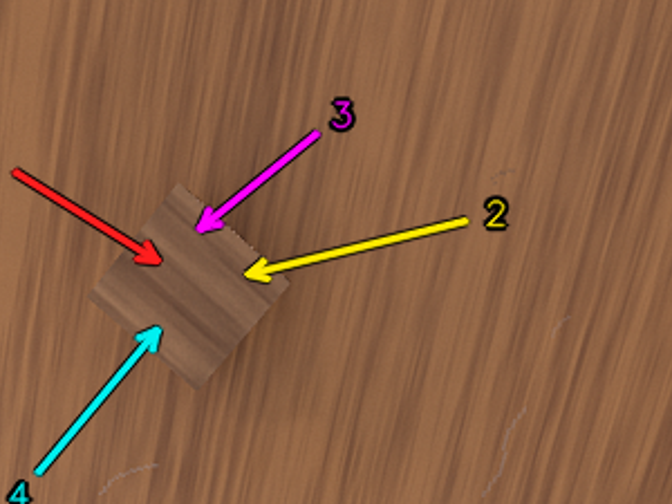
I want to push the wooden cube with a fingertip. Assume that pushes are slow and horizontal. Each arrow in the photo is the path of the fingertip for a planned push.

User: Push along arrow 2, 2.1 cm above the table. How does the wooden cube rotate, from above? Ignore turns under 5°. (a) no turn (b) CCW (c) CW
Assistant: c
